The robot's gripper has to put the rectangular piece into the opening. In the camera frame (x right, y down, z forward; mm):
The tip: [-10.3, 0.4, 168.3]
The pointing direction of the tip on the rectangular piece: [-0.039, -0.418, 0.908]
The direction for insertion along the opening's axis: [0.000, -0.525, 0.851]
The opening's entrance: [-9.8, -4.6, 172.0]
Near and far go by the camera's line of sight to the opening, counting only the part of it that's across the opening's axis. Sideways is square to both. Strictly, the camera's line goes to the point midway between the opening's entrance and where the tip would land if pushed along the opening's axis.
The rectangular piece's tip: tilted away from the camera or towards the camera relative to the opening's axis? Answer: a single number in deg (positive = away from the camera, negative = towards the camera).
7.2
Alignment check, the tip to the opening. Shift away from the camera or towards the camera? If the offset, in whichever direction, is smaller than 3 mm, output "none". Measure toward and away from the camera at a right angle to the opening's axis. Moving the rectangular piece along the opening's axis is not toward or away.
none
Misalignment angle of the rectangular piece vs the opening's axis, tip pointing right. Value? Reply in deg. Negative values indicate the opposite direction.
-1.4
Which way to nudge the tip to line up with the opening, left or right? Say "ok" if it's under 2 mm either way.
ok
